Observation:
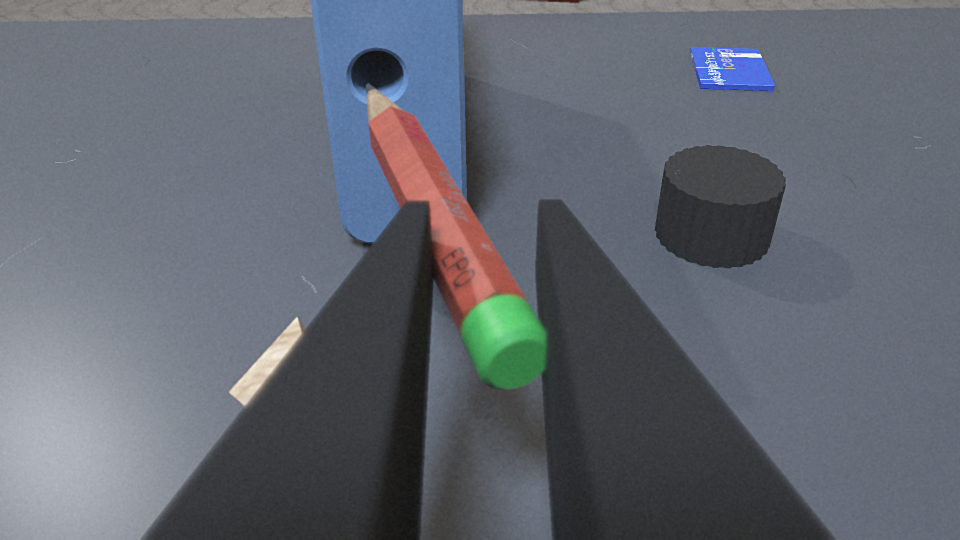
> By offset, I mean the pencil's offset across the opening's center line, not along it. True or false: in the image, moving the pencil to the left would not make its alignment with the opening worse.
False

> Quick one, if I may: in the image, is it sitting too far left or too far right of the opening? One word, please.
left

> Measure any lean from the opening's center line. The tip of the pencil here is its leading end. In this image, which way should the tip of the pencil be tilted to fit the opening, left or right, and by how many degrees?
Right, 12 degrees
